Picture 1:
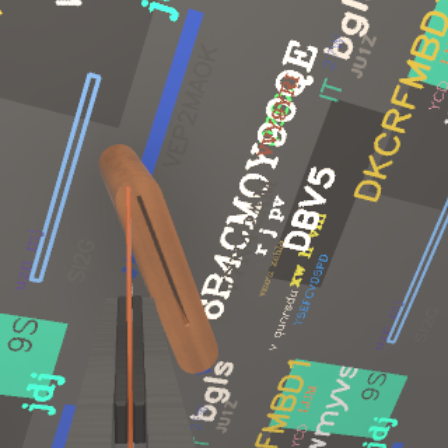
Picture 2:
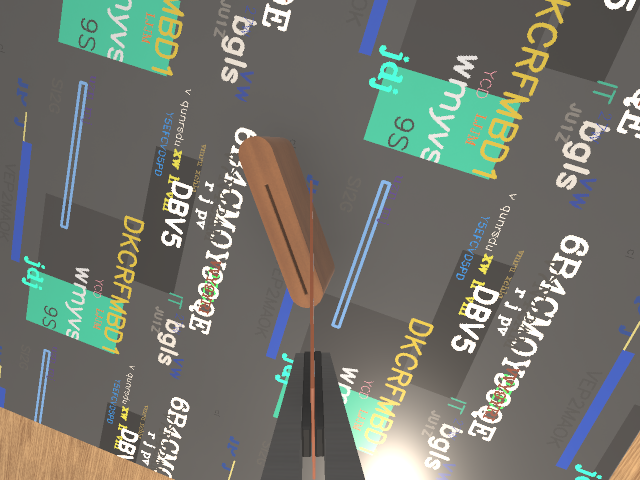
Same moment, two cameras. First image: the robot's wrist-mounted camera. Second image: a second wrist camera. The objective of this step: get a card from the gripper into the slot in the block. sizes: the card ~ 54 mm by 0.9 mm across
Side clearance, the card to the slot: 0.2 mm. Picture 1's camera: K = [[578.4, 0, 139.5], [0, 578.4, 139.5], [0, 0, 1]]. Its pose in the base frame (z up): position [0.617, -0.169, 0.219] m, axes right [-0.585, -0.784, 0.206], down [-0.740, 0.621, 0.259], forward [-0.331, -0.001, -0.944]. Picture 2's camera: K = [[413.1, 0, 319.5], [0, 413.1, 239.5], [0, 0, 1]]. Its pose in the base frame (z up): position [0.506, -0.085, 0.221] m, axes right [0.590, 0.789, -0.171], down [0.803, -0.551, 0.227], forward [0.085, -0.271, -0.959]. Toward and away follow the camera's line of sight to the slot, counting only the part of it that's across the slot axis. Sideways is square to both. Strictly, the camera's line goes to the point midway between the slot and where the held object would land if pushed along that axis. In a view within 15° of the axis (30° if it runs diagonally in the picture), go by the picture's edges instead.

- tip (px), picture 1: (130, 302)
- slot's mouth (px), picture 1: (164, 263)
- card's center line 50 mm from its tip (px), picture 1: (130, 315)
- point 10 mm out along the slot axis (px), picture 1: (171, 277)
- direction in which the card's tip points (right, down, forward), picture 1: [-0.01, 0.21, 0.98]
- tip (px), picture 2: (311, 234)
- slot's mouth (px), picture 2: (286, 240)
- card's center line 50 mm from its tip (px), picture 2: (312, 330)
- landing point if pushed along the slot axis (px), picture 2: (317, 228)
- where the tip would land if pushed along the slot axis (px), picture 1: (124, 283)
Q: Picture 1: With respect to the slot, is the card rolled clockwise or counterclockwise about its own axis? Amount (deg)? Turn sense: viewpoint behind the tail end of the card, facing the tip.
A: clockwise, 22 degrees
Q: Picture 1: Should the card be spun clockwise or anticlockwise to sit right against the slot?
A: anticlockwise
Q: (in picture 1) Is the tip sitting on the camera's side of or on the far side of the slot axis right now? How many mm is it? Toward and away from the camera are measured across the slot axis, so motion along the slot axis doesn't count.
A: 0 mm
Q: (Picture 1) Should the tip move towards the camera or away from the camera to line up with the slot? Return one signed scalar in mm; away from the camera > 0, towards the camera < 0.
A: 0
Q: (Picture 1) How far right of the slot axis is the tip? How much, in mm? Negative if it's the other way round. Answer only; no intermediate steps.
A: -16
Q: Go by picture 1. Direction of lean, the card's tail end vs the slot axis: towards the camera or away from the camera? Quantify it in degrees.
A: towards, 29 degrees
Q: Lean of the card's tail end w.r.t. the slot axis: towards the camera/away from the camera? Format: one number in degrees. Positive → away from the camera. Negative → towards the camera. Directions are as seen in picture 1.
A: -29
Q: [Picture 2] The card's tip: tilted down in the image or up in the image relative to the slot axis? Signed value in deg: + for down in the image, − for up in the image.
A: -27
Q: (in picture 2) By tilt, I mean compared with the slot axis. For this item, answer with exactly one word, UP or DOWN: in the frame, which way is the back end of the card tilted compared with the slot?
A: DOWN
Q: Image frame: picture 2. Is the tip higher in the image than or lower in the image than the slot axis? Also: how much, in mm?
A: higher, 6 mm
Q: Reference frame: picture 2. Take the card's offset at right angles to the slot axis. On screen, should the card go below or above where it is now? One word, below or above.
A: below
